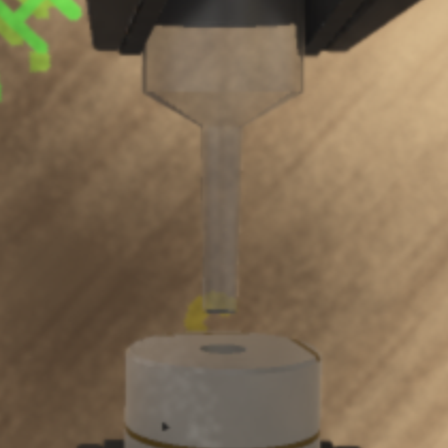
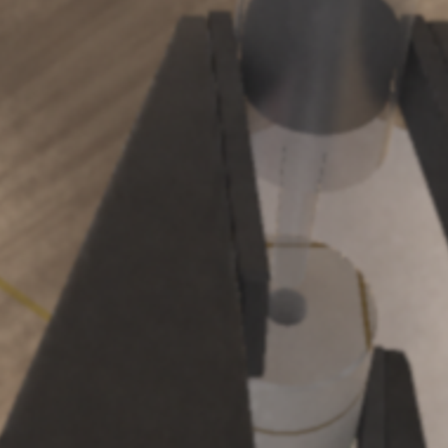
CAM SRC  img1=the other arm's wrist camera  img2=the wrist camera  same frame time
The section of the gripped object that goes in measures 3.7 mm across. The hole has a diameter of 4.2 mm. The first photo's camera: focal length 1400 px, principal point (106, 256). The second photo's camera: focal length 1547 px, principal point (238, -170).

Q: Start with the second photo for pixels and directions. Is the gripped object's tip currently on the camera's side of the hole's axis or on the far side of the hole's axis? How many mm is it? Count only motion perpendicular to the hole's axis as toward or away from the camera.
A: Far side, 1.2 mm

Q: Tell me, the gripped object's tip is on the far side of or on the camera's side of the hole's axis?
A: Far side

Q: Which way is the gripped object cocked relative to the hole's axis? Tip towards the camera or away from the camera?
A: Towards

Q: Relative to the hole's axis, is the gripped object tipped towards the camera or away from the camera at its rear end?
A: Away

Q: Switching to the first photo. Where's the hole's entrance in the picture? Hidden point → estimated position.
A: (223, 348)

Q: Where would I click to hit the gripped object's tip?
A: (220, 311)

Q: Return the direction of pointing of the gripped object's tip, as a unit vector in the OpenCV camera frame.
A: [0.00, 0.99, 0.10]

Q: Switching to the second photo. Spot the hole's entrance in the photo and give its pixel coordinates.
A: (285, 306)

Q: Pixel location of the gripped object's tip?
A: (287, 274)

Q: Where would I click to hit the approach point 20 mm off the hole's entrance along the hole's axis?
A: (306, 165)

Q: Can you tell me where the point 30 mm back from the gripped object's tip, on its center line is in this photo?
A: (320, 38)

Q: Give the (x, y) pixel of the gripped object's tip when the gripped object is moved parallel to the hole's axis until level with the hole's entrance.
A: (284, 295)

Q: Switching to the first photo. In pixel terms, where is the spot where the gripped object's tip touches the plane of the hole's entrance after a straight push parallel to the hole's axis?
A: (219, 346)

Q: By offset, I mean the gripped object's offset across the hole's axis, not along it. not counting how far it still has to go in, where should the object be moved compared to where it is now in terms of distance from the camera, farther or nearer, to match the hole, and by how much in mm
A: nearer, 1.2 mm
